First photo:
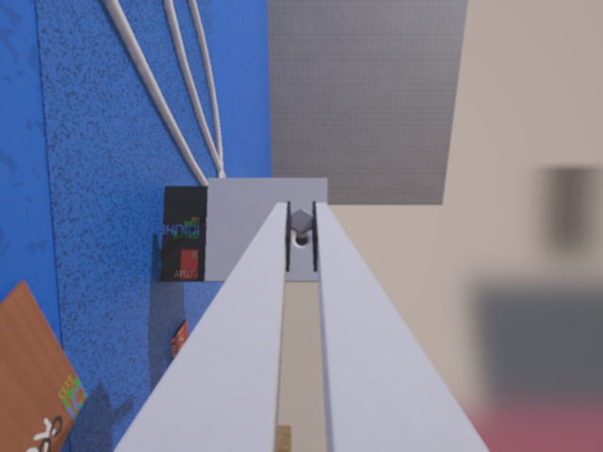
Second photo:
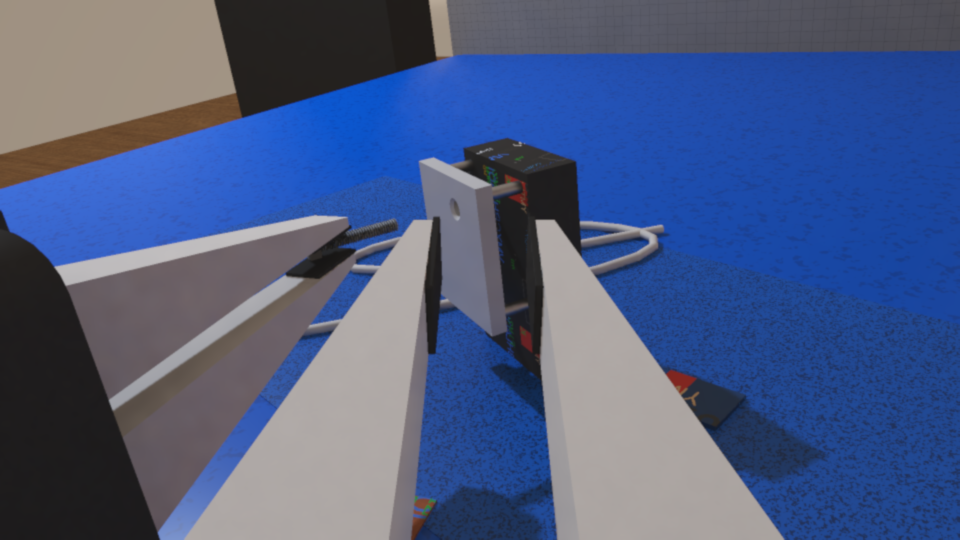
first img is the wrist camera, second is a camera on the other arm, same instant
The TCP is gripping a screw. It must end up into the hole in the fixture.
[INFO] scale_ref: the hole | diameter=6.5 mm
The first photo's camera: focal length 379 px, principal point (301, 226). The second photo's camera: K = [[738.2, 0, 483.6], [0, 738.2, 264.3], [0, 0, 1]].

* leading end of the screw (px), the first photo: (301, 232)
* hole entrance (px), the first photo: (301, 239)
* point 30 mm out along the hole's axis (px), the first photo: (301, 232)
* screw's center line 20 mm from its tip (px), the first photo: (301, 226)
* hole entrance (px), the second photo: (454, 209)
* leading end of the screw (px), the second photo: (395, 224)
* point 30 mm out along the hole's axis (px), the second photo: (381, 229)
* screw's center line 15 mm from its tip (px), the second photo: (357, 235)
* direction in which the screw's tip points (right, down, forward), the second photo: [0.88, -0.27, 0.39]
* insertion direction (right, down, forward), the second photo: [0.88, -0.27, 0.39]
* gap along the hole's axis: 24.0 mm
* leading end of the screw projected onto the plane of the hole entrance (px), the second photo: (454, 208)
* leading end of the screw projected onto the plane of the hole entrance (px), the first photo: (301, 237)
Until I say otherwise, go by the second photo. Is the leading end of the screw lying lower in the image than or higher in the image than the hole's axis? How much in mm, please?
0.2 mm higher
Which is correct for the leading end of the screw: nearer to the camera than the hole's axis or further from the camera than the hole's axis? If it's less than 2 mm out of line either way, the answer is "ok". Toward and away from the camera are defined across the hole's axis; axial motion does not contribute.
ok
